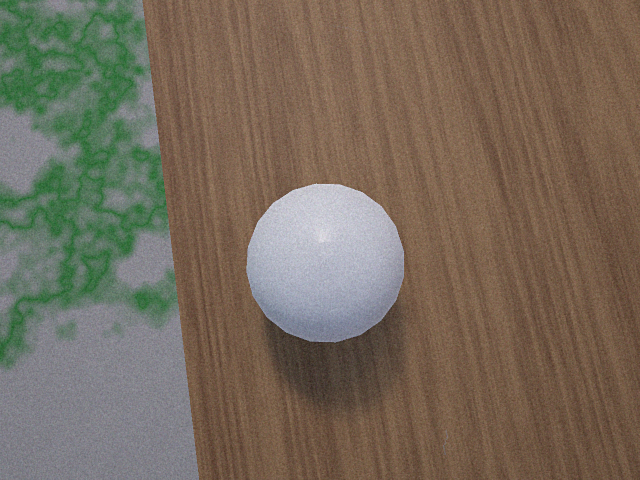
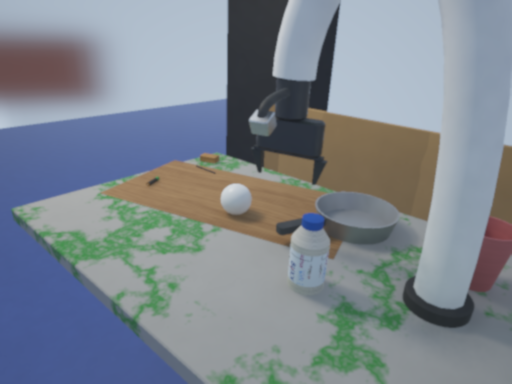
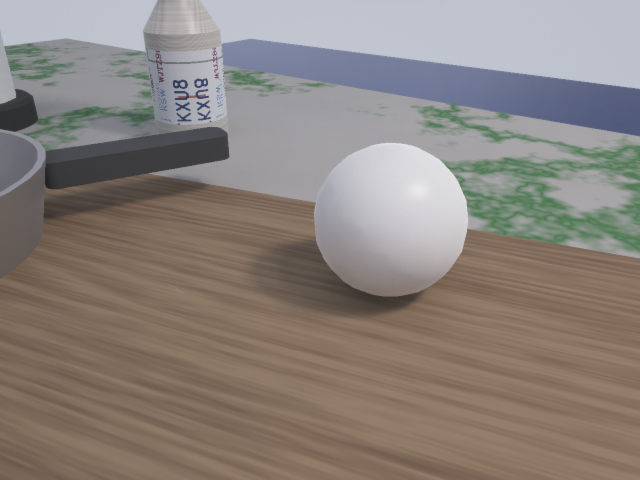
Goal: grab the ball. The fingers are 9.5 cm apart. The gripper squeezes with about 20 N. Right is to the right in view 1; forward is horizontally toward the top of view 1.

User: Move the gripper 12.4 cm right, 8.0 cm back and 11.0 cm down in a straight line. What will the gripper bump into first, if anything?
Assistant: The pan
